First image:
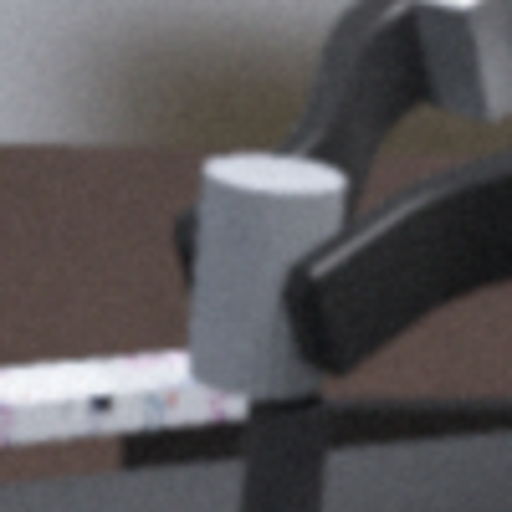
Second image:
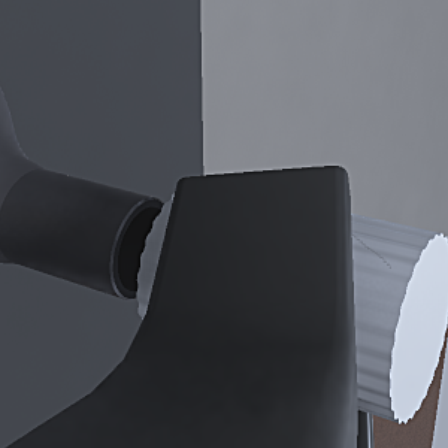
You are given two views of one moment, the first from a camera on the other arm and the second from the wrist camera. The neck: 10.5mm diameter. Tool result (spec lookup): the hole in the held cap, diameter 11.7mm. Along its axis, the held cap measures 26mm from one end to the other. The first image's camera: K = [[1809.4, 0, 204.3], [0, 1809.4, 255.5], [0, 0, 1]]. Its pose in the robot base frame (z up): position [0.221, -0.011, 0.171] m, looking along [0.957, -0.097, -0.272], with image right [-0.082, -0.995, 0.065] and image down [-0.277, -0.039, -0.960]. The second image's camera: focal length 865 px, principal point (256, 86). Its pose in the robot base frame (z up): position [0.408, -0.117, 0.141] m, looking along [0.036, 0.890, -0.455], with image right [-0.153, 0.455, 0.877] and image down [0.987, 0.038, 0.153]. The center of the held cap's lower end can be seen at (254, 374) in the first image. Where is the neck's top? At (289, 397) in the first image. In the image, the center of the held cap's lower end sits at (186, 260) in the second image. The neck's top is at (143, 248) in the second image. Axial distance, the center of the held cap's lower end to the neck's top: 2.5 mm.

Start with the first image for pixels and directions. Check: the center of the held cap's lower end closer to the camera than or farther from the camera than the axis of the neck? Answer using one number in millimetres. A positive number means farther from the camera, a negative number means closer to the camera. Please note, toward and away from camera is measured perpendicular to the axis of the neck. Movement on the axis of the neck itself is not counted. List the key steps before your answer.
The first image: leading end at (254, 374), neck at (289, 397)
The second image: leading end at (186, 260), neck at (143, 248)
Let g be the gap along the axis, d the offset away from the first image's camera, and s the offset to the right in the first image
s ≈ -4.5 mm
In the first image it looks 2.5 mm out along the axis: 0.94 g + 0.34 d = 2.5
In the second image it looks 0.0 mm across the axis (down is positive): 0.99 d + 0.14 s = 0.0
Solving: g = 2.4 mm, d = 0.6 mm
Answer: 0.6
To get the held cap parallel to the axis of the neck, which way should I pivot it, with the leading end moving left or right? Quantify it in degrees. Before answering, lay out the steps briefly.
Leading end at (254, 374)
20 mm back along its center line: (270, 218)
If it were straight, that would be at (266, 217)
The difference has a component of 3.5 px right
At about 8.31 px/mm, that's 3.5 / 8.31 = 0.4 mm
Its back end leans asin(0.4 / 20) = 1° that way, so its leading end points left
Answer: 1 degree right
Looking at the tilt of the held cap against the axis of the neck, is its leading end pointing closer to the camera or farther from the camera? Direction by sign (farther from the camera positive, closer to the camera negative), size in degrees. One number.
1
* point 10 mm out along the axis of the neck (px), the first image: (296, 320)
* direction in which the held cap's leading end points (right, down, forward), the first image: [-0.08, 0.95, 0.29]
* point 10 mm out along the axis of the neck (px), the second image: (230, 274)
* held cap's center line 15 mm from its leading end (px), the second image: (317, 297)
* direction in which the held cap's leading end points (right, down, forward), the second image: [-0.87, -0.14, 0.47]
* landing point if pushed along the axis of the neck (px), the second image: (166, 255)
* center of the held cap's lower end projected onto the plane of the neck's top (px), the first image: (253, 393)
